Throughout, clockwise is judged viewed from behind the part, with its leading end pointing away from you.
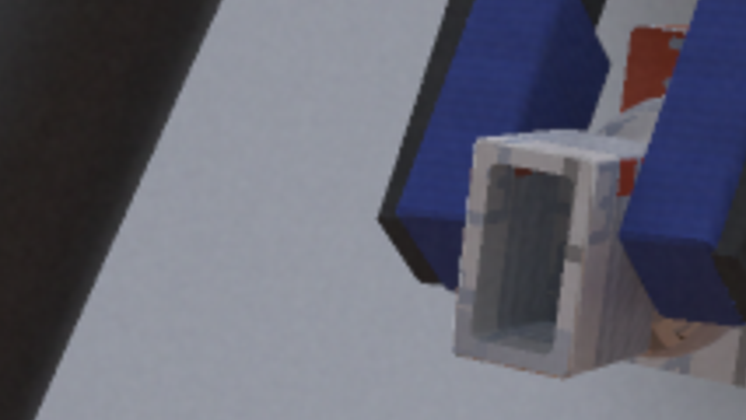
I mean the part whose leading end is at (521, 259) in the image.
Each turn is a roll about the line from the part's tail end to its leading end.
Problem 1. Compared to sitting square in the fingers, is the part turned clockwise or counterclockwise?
Counterclockwise

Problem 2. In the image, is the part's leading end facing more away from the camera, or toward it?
Toward
